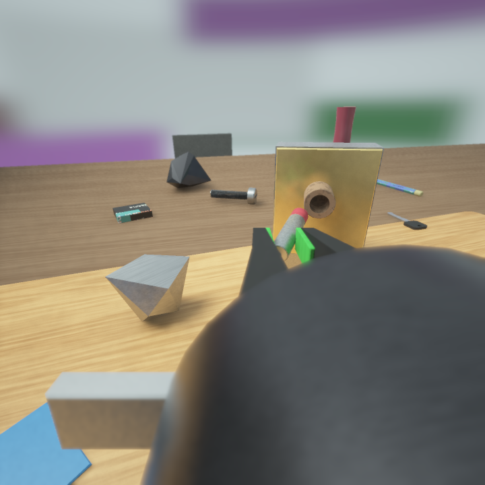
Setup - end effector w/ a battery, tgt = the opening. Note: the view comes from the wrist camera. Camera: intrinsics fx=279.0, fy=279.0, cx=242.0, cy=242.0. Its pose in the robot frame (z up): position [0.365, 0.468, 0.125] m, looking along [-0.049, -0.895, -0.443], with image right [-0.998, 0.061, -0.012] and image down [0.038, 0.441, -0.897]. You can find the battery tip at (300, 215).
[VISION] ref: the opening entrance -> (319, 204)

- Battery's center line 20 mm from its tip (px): (291, 230)
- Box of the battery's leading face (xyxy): [292, 207, 308, 222]
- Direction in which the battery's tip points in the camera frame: [0.41, -0.53, 0.74]
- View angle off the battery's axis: 31°
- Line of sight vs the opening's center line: 19°
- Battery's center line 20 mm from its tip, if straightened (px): (299, 227)
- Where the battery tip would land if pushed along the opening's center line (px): (300, 213)

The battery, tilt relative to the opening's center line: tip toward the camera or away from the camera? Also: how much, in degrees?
Toward, 6°

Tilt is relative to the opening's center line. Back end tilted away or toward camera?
away

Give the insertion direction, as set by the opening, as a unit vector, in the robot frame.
[-0.26, -0.97, 0.00]

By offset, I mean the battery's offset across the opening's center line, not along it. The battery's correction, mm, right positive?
12 mm

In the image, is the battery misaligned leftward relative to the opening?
Yes

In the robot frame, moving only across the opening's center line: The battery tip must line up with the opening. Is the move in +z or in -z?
+z

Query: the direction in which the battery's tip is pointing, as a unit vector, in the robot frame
[-0.47, -0.87, 0.14]

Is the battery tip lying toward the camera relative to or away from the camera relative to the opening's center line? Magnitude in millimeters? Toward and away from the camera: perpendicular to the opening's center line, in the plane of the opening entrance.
Away, 5 mm

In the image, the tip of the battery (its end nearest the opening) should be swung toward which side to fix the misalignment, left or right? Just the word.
left

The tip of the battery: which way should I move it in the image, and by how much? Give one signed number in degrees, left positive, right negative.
14°
